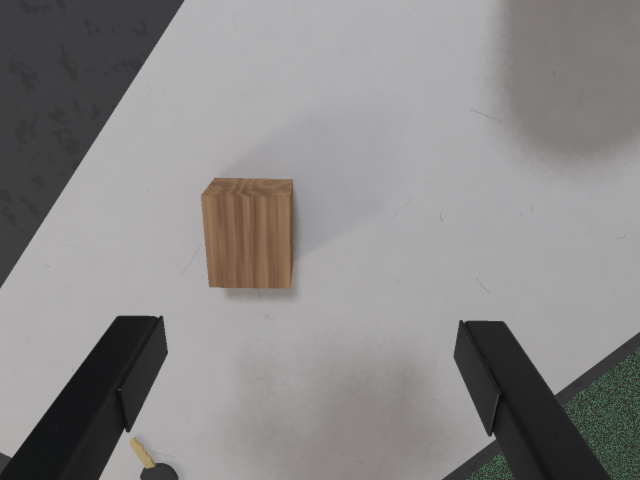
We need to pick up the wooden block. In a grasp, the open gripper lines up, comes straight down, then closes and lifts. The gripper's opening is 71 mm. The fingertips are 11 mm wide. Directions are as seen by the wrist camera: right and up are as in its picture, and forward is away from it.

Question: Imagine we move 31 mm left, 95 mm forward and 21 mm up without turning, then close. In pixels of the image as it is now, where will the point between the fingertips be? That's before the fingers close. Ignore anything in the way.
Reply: [247, 245]

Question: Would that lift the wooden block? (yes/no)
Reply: no

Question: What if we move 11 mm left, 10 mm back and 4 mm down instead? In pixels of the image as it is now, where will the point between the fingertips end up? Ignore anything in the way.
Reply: [259, 364]

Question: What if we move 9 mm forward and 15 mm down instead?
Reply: [312, 388]

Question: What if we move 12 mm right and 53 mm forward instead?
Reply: [346, 304]

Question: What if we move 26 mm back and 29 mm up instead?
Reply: [309, 209]

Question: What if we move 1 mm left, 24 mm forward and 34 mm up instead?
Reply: [309, 206]

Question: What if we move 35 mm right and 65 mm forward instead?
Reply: [405, 300]
